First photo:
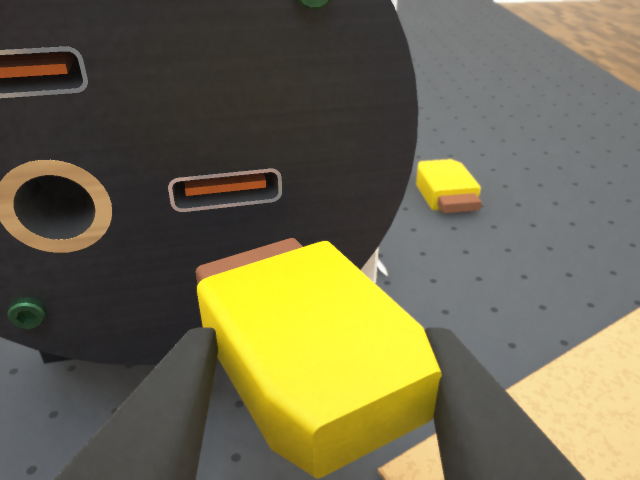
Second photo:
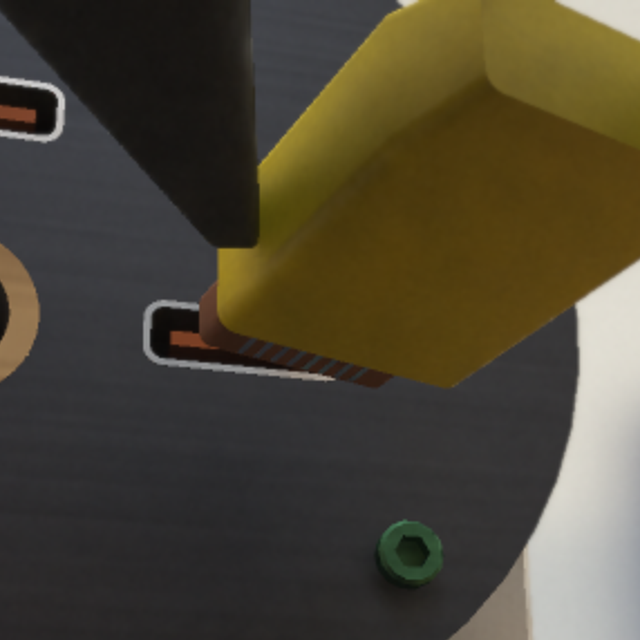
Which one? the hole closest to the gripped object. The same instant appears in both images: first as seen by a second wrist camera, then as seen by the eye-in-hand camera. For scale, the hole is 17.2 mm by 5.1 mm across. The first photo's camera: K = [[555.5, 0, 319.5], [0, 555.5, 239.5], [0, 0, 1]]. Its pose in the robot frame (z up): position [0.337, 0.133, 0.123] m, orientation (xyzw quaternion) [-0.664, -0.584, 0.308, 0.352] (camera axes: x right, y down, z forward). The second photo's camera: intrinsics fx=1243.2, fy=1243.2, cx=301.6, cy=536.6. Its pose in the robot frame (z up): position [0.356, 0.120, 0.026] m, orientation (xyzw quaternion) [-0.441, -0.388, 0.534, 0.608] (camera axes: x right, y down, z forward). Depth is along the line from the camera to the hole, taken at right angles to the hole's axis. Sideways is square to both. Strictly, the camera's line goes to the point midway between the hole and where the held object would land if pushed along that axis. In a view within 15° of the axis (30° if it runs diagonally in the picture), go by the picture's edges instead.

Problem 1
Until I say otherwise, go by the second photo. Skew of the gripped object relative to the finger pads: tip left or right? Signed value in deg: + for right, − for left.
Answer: -30
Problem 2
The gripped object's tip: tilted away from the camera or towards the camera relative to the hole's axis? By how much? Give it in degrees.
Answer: towards, 8°
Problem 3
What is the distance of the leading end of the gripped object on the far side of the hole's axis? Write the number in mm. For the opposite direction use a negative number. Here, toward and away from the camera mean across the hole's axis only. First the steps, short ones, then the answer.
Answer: The second photo: tip at [292, 343], hole at [245, 341]
The first photo: tip at [248, 262], hole at [226, 190]
Let g be the gap along the axis, d the offset away from the second photo's camera, and s the offset to the right in the second photo
s ≈ 3.7 mm
In the second photo it looks 1.2 mm out along the axis: 0.48 g + 0.88 d - 0.03 s = 1.2
In the first photo it looks 11.5 mm out along the axis: 0.48 g - 0.8 d + 0.36 s = 11.5
Solving: g = 12.4 mm, d = -5.3 mm
Final answer: -5.3
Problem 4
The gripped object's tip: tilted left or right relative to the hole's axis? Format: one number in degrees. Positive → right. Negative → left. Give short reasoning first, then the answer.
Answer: Tip at [292, 343]
30 mm back along its center line: [536, 128]
If it were straight, that would be at [404, 110]
The difference has a component of 131.7 px right
At about 17.02 px/mm, that's 131.7 / 17.02 = 7.7 mm
Its back end leans asin(7.7 / 30) = 15° that way, so its tip points left
Final answer: -15
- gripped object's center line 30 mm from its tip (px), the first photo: [352, 391]
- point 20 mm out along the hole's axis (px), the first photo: [239, 260]
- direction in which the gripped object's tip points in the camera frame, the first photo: [-0.49, -0.46, 0.74]
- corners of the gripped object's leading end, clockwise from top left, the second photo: [198, 292], [379, 342], [381, 392], [197, 345]
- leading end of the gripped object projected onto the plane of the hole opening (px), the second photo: [262, 405]
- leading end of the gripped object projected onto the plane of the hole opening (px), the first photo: [239, 220]
